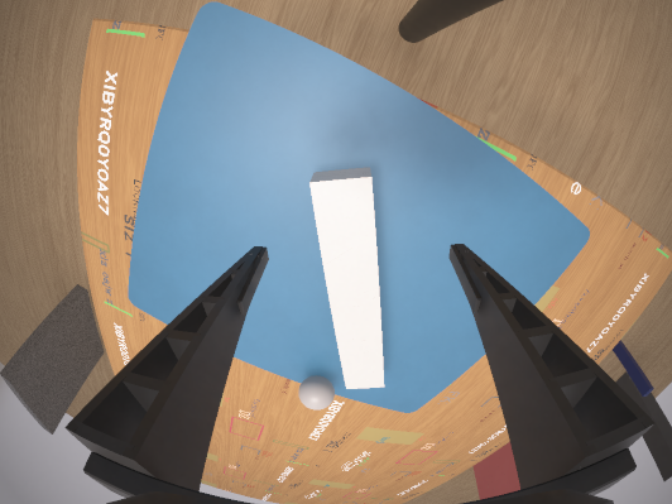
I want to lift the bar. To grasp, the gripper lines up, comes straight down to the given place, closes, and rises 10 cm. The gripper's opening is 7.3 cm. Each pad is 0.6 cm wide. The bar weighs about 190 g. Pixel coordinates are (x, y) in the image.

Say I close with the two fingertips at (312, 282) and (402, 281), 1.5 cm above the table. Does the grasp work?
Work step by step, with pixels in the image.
Way in: clear.
The fingers overlap it by 0.8 cm from their tips.
Width at the pads: 4.0 cm
Once gripped, the pads press on it head-on.
Weight: about 190 g
Center of mass: (356, 303), 2.5 cm horizontally from the middle of where it's gripped
The pads can hold that.
Answer: Yes.
